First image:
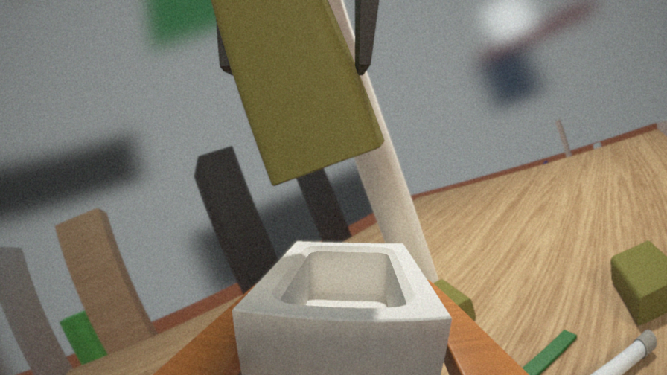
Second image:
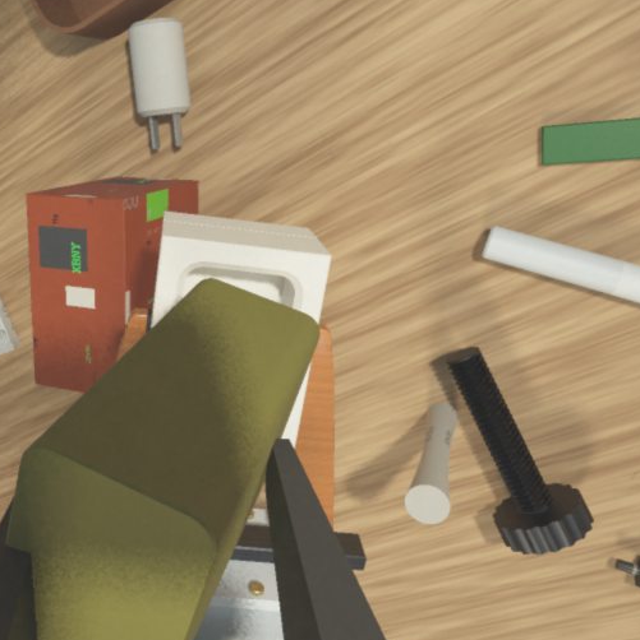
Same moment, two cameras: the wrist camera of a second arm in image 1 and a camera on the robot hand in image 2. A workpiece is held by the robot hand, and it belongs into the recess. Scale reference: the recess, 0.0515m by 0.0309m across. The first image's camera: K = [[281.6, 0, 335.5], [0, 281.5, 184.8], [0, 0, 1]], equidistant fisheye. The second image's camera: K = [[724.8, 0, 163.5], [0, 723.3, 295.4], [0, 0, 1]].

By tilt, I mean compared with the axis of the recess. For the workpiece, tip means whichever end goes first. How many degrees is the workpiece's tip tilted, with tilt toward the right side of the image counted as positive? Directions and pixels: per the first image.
21°
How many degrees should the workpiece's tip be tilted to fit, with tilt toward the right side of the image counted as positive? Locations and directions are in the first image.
-21°
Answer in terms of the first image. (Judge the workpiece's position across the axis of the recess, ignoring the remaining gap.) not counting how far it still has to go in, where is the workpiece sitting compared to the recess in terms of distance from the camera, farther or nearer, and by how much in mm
farther, 6 mm
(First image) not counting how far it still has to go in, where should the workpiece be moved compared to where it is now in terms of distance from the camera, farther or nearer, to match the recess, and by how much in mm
nearer, 6 mm
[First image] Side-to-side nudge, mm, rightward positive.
3 mm
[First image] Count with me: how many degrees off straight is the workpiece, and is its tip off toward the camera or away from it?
6 degrees, away from the camera.
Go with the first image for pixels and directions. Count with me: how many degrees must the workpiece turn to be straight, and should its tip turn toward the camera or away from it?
6 degrees, toward the camera.
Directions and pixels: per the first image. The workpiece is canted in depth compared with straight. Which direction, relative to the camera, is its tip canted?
Away from the camera
